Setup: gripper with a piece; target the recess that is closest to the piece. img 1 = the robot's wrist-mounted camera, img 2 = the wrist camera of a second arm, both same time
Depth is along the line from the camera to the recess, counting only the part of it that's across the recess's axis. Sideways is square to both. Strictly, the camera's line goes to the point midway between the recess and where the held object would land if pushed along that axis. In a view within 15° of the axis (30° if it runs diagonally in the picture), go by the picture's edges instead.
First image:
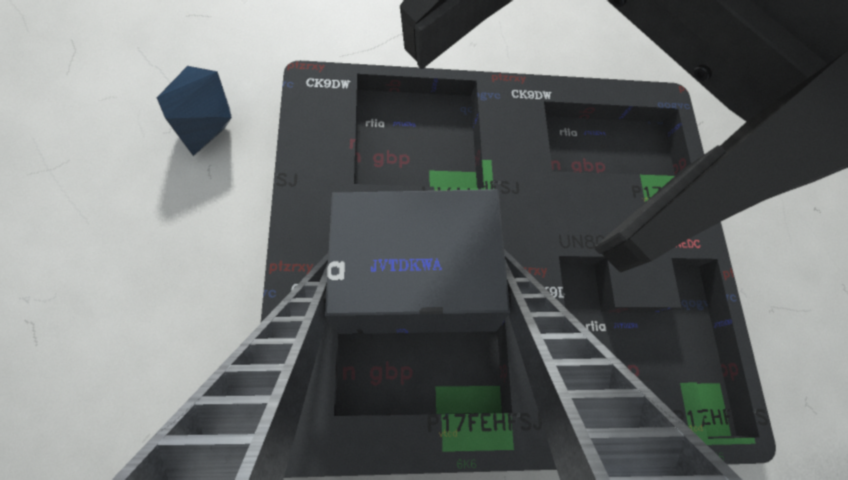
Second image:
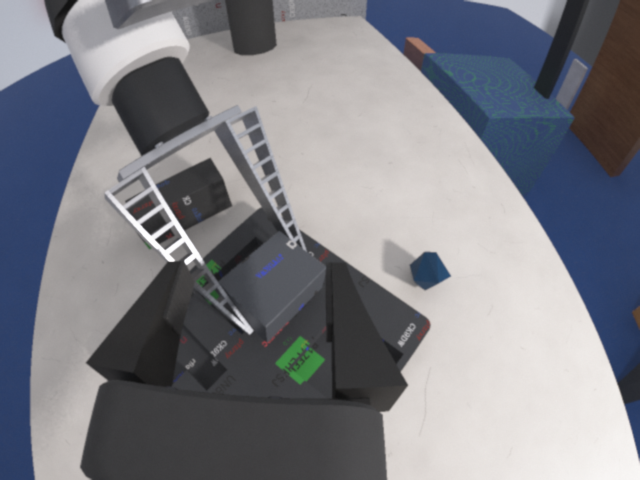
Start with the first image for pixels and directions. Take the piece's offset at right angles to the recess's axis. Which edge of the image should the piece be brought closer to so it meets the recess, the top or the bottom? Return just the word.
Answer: bottom
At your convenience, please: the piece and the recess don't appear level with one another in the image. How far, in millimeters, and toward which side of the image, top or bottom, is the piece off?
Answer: Toward the top, 23.7 mm
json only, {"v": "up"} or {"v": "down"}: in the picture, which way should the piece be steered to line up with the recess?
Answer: {"v": "down"}
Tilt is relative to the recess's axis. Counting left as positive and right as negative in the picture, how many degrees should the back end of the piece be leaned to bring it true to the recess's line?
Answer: -7.0°
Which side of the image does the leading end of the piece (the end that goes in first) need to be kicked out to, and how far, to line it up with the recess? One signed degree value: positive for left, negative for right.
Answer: 7.0°
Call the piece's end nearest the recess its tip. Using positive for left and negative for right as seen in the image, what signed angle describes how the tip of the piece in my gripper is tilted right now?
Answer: -7.0°
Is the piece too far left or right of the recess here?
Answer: left
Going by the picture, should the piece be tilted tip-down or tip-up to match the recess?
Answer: tip-up
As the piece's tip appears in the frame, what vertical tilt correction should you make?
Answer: Tip tilted up
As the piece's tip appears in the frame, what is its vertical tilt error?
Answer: Tip tilted down
